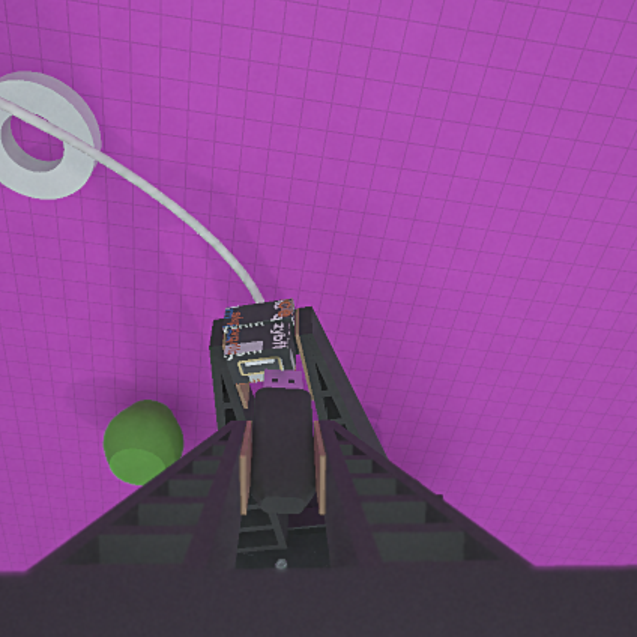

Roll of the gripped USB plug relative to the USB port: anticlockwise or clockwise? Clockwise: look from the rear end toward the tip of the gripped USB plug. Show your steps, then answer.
Across its tip, its midline runs from (263, 374) to (301, 376)
Matched to the USB port, that would run from (264, 377) to (301, 372)
So it's rolled about 15° clockwise
=> clockwise
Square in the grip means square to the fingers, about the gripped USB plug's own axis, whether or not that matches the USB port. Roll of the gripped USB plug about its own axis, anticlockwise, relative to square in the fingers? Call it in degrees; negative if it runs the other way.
-4
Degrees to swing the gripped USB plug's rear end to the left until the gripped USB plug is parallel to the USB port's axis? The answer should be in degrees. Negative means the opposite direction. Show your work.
Tip at (282, 375)
50 mm back along its center line: (282, 496)
If it were straight, that would be at (276, 503)
The difference has a component of 5.4 px to the right
At about 3.83 px/mm, that's 5.4 / 3.83 = 1.4 mm
Its rear end leans asin(1.4 / 50) = 2° that way, so its tip points to the left
=> 2
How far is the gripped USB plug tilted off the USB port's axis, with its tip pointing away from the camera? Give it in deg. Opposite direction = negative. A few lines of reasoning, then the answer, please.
Tip at (282, 375)
50 mm back along its center line: (282, 496)
If it were straight, that would be at (276, 503)
The difference has a component of 7.1 px nearer to the camera
At about 2.36 px/mm, that's 7.1 / 2.36 = 3.0 mm
Its rear end leans asin(3.0 / 50) = 3° that way, so its tip points further from the camera
=> 3
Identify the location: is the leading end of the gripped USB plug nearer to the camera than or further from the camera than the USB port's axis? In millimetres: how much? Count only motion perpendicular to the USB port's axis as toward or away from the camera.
nearer, 1.1 mm
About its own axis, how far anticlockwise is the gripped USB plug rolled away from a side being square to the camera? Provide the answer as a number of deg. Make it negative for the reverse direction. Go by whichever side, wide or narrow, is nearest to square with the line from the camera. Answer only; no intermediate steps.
-4
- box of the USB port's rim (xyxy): [239, 358, 280, 374]
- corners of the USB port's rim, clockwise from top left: (239, 363), (277, 358), (280, 369), (243, 374)
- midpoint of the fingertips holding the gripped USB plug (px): (282, 445)
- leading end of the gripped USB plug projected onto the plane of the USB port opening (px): (283, 365)
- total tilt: 4°
